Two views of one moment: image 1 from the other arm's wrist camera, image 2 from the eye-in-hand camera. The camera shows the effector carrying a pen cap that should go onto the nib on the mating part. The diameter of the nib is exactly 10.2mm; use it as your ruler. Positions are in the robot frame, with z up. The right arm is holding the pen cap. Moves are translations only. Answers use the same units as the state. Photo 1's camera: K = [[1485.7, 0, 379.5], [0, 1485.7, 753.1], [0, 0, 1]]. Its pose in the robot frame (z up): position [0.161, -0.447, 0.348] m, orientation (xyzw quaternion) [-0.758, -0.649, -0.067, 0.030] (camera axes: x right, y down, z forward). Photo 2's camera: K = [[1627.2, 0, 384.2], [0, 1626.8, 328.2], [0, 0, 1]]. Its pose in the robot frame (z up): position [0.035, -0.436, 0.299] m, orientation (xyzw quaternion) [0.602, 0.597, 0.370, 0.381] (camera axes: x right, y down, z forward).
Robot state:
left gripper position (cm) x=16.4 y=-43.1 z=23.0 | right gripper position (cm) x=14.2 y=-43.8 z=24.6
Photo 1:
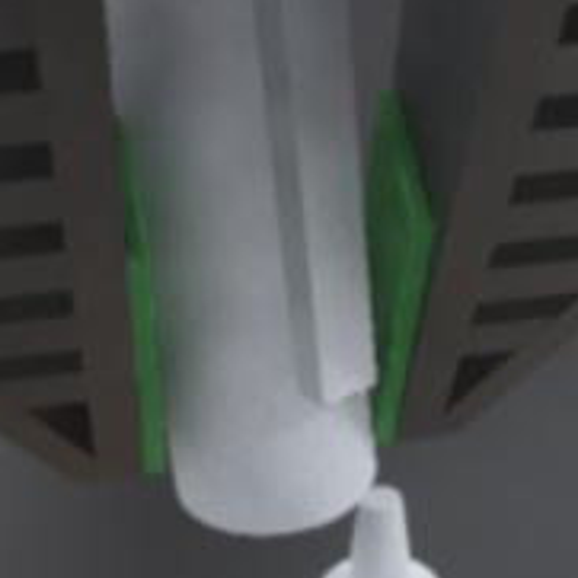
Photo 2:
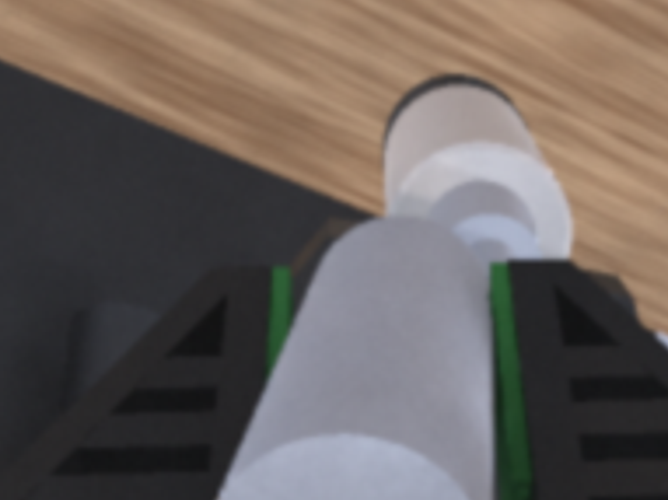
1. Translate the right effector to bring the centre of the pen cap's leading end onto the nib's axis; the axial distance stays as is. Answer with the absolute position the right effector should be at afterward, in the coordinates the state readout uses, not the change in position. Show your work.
Now at x=14.2 y=-43.8 z=24.6
Move by x=0.0 y=0.7 z=0.0
x: 14.2 + 0.0 = 14.2
y: -43.8 + 0.7 = -43.1
z: 24.6 + 0.0 = 24.6
Final answer: x=14.2 y=-43.1 z=24.6
